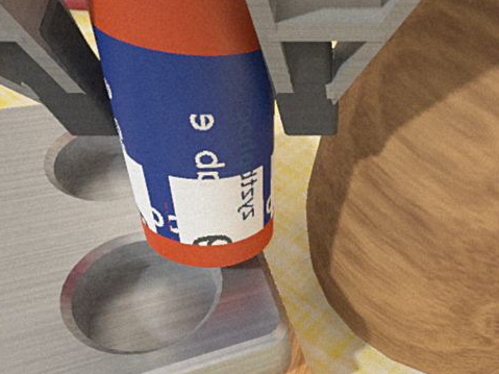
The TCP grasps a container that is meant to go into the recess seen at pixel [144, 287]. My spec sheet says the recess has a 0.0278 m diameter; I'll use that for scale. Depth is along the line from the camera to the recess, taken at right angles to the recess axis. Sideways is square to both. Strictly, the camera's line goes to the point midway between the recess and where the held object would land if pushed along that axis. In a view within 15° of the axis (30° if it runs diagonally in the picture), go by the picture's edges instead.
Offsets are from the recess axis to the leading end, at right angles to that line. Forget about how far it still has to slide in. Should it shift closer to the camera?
Yes

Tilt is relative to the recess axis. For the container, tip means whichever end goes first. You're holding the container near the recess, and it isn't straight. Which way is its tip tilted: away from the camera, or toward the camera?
toward

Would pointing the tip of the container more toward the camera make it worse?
Yes
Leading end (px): (212, 233)
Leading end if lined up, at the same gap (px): (140, 280)
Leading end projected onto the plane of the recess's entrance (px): (214, 240)
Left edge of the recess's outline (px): (69, 310)
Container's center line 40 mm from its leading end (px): (188, 30)
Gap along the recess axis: 2 mm
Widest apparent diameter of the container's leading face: 107 px
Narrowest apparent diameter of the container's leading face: 64 px

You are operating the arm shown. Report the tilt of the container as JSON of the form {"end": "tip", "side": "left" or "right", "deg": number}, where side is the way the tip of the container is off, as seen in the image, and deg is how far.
{"end": "tip", "side": "left", "deg": 8}

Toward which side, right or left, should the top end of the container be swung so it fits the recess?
left
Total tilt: 11°
